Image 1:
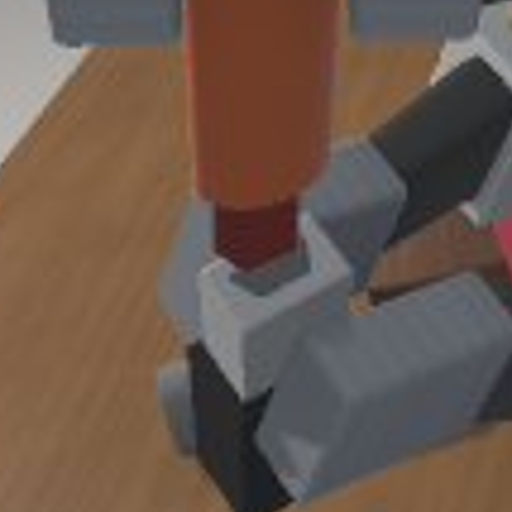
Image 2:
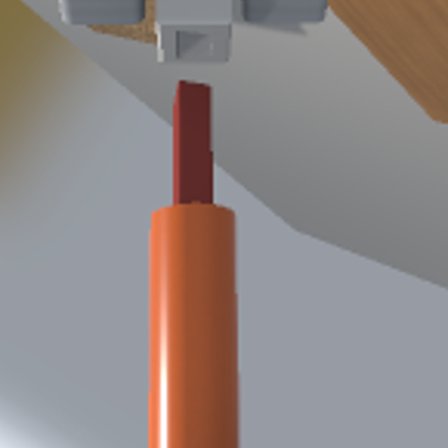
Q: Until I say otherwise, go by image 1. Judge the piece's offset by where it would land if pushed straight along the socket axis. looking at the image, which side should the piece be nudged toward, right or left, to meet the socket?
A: right
